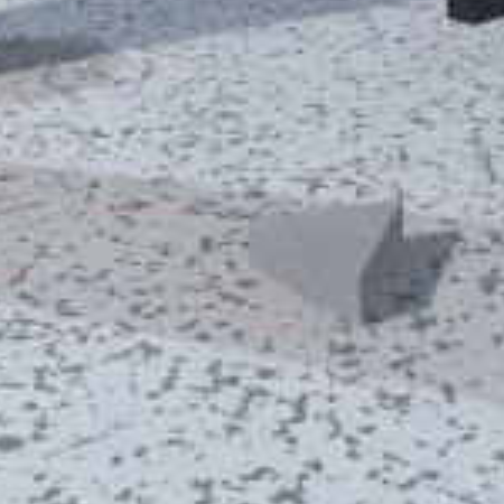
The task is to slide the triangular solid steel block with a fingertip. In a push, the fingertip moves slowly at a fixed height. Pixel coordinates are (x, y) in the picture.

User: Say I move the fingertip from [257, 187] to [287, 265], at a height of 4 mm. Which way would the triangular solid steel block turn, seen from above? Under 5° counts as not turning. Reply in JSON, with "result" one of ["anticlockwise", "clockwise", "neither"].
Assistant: {"result": "anticlockwise"}
